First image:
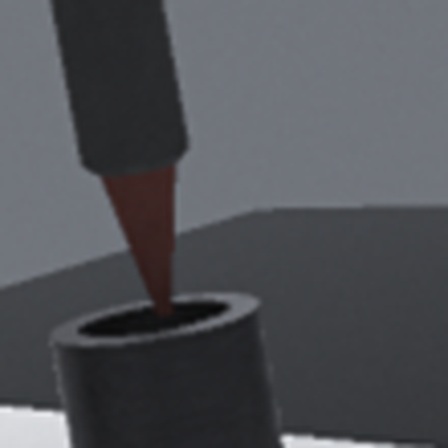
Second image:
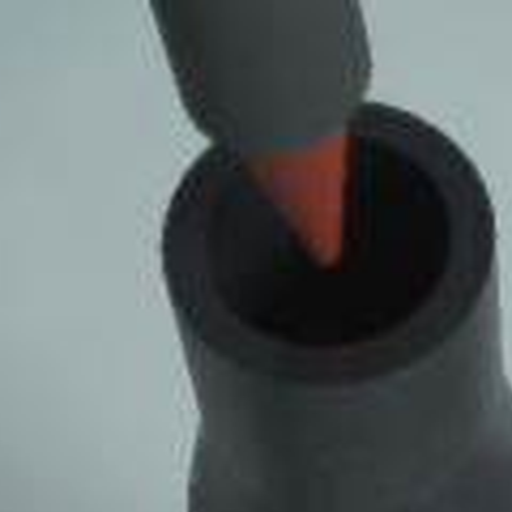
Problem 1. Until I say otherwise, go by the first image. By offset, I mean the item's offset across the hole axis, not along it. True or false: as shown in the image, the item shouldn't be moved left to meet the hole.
False
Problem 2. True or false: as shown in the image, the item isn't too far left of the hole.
True
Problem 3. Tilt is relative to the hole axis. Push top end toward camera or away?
away
